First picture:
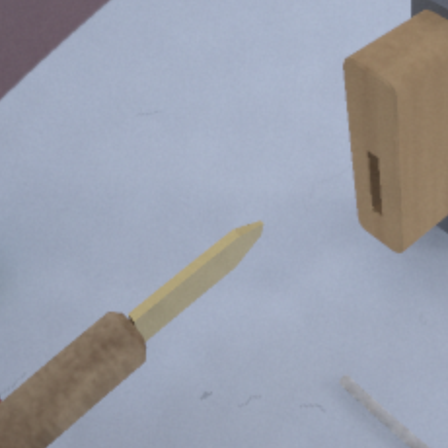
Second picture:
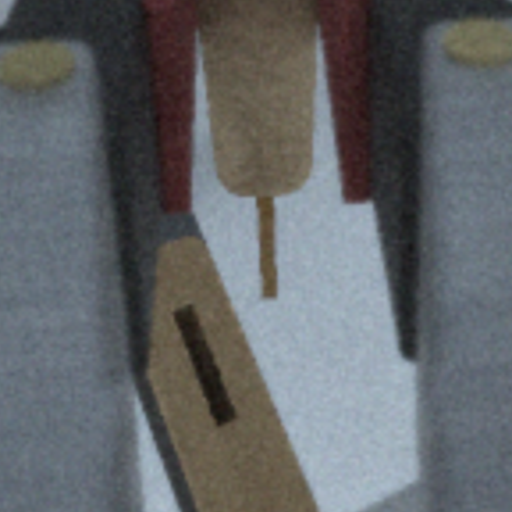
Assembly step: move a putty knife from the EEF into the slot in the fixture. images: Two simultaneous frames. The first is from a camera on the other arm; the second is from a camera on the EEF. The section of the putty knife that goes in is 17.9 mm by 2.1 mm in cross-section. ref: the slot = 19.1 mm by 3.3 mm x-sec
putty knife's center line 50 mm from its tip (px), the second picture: (260, 94)

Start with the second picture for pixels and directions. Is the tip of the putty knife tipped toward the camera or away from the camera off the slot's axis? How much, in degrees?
0 deg
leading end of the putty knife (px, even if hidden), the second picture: (267, 255)
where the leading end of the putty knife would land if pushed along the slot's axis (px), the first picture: (339, 170)
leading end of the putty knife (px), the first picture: (261, 227)
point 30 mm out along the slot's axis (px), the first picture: (272, 262)

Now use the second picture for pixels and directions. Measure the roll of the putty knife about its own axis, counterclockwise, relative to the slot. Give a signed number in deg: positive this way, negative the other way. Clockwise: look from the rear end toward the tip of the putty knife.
-21

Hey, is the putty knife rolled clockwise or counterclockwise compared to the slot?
clockwise

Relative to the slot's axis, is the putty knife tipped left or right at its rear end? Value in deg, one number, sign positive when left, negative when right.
2

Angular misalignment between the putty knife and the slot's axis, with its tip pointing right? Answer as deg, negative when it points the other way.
2
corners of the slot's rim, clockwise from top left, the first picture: (367, 151), (377, 158), (381, 216), (371, 209)
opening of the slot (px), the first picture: (374, 184)
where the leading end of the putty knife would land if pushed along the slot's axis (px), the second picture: (265, 309)

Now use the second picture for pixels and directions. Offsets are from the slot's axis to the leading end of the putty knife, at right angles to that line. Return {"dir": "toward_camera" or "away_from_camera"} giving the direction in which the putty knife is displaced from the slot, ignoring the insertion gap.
{"dir": "away_from_camera"}

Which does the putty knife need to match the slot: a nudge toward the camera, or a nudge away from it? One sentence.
It needs a nudge toward the camera.
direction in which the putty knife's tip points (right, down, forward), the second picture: [0.00, 0.57, 0.82]
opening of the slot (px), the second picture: (203, 363)

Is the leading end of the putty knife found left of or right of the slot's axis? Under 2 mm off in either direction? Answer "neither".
right

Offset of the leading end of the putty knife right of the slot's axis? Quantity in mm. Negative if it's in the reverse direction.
9.9
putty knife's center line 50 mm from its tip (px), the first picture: (86, 371)
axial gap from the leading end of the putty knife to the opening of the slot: 24.0 mm

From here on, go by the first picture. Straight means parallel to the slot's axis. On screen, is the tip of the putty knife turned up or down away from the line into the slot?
up

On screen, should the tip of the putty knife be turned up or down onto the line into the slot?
down
